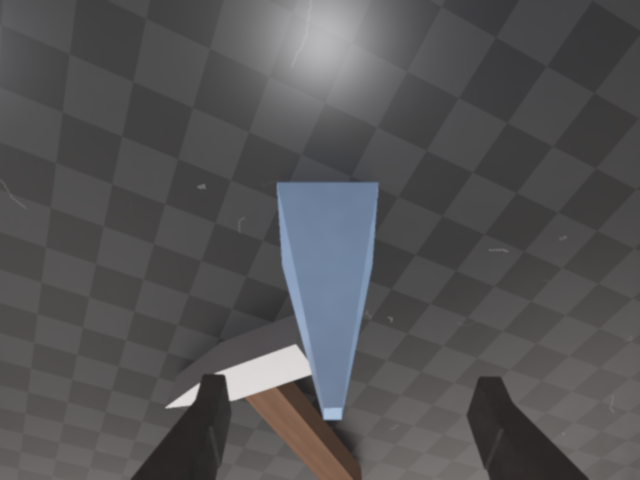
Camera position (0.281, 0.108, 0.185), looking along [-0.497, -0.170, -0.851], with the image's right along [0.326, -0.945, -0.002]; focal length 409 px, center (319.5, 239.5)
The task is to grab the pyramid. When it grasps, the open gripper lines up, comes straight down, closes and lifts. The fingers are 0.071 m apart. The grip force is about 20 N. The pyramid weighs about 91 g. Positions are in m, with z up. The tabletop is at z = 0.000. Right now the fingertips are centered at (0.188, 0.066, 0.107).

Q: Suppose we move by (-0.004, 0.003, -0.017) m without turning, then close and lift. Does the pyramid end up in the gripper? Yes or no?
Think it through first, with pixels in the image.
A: Open fingertips: (227, 356) and (442, 358)
Their height above the table: 0.090 m
Way in: clear.
The fingers overlap it by 0.020 m from their tips.
Width at the pads: 0.013 m
Once gripped, the pads press on it about 10° from head-on.
Weight: about 91 g
Center of mass: (328, 259), 0.000 m horizontally from the middle of where it's gripped
The pads can hold that.
Answer: Yes

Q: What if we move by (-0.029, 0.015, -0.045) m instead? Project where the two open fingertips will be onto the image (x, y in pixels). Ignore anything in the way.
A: (199, 337) and (370, 338)

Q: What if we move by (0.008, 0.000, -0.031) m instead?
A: (251, 304) and (454, 306)
